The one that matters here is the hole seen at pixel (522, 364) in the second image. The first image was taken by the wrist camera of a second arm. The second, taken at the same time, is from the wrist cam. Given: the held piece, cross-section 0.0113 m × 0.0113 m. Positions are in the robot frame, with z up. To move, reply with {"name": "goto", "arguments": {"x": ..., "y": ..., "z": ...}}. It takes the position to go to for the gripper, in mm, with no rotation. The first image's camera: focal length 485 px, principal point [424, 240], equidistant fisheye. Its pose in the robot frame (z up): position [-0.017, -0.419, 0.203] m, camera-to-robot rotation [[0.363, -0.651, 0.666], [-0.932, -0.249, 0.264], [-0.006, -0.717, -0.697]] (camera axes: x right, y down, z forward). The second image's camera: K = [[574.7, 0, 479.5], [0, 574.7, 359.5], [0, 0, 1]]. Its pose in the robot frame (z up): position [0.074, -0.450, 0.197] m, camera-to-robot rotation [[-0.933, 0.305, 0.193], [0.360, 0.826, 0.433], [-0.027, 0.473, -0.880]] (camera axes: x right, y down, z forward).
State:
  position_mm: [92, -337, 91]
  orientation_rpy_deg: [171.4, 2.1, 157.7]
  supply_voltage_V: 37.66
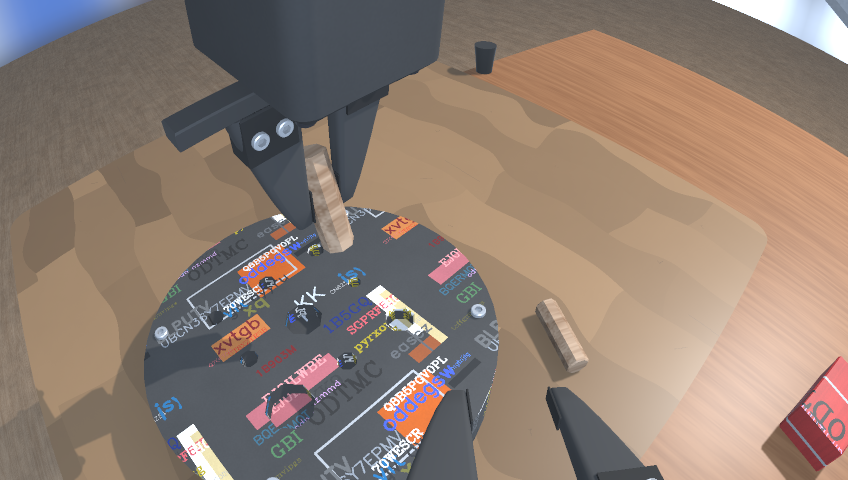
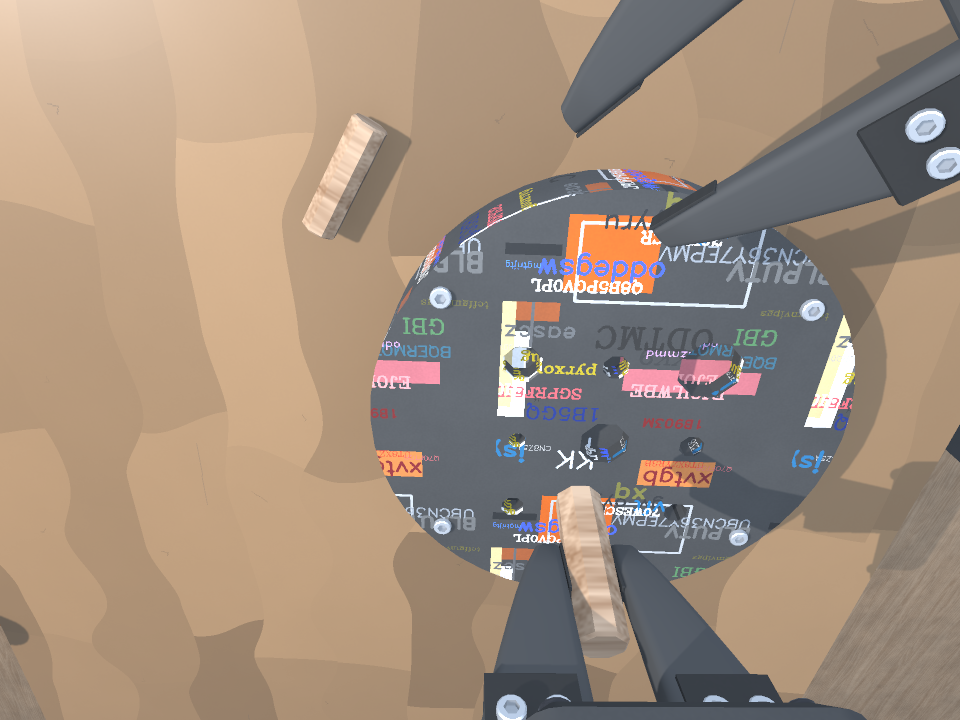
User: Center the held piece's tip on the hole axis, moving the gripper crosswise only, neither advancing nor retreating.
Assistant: {"name": "goto", "arguments": {"x": 99, "y": -357, "z": 91}}
